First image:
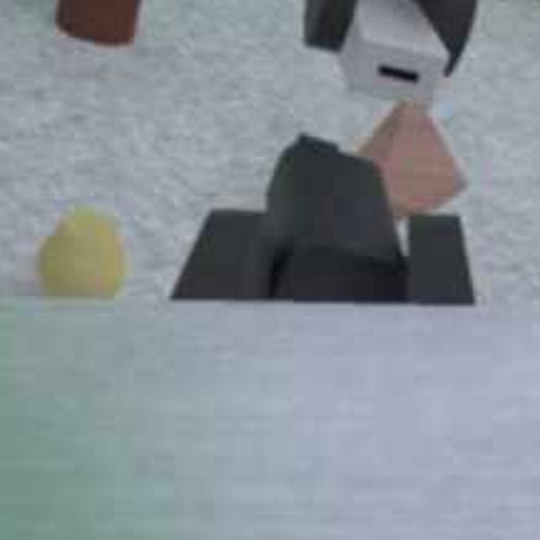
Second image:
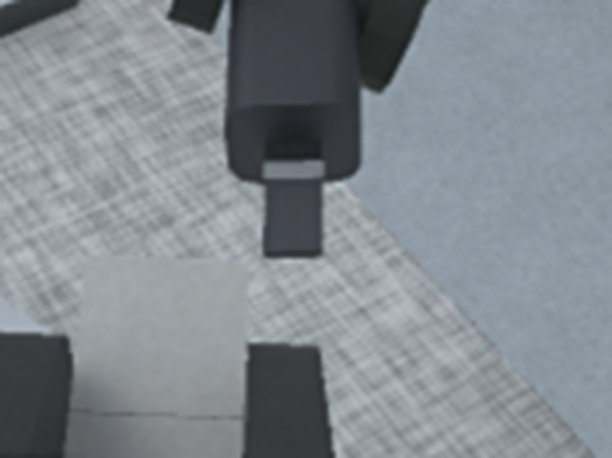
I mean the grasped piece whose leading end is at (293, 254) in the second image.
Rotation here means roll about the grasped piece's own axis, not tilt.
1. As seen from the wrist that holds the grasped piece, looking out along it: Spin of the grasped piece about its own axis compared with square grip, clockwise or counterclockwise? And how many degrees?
clockwise, 20 deg
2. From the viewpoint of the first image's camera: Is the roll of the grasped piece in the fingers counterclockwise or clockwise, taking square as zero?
clockwise
